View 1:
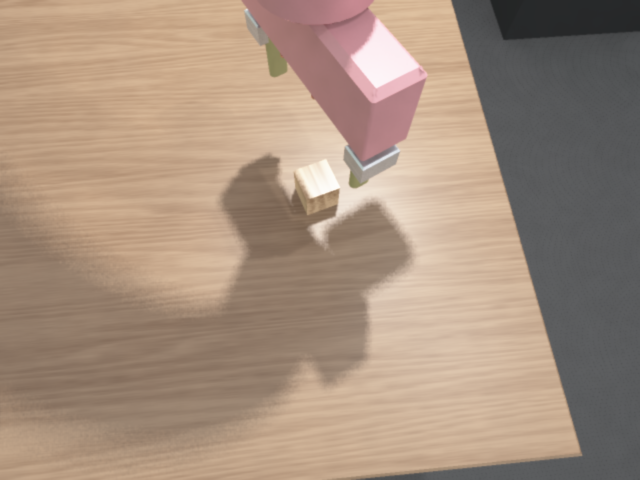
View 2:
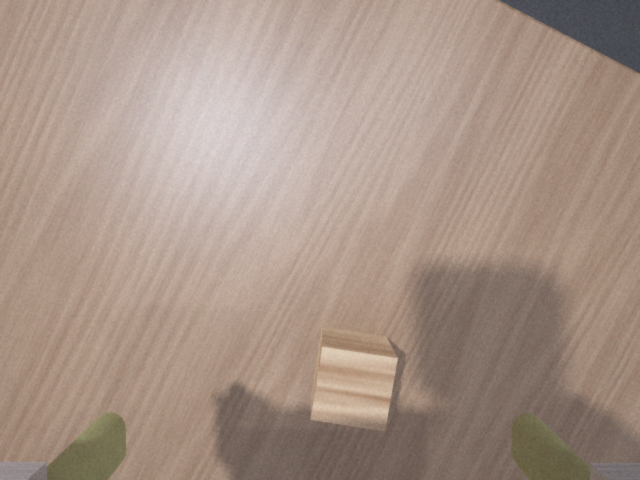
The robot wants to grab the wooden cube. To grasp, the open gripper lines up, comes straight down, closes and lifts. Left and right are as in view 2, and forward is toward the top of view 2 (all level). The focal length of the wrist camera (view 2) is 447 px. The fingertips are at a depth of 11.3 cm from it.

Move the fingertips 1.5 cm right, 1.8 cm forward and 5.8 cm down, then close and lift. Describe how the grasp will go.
The fingers miss it, and close on air.

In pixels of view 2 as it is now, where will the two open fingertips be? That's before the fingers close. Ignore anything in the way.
[230, 311] and [484, 312]

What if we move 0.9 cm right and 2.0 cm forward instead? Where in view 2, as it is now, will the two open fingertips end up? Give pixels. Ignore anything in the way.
[164, 356] and [548, 357]

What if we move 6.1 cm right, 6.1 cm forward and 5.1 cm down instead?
[355, 197] and [624, 198]

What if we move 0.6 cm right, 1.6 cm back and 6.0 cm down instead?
[210, 395] and [456, 396]
